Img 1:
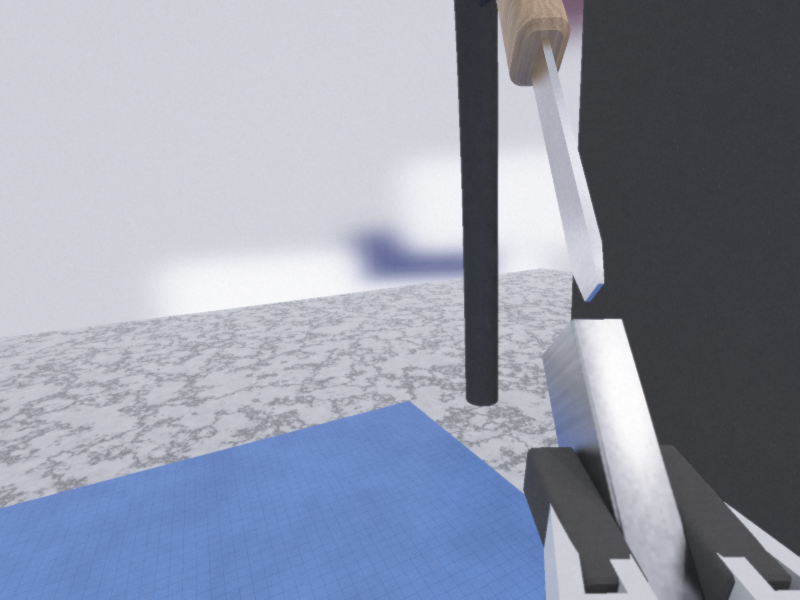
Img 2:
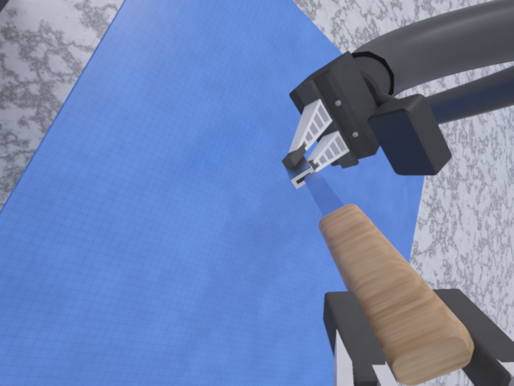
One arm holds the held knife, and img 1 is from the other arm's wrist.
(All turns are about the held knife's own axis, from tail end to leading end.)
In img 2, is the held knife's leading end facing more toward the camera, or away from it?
Away
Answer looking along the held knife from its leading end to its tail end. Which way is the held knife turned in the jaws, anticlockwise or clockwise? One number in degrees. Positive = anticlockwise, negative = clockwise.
-30
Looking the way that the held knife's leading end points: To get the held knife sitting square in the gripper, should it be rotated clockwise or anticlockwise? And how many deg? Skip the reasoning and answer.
Clockwise, 30°
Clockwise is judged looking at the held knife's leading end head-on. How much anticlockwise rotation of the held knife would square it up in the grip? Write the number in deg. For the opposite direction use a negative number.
30
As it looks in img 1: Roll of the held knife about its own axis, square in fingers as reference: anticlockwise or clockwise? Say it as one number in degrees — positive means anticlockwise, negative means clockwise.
-30
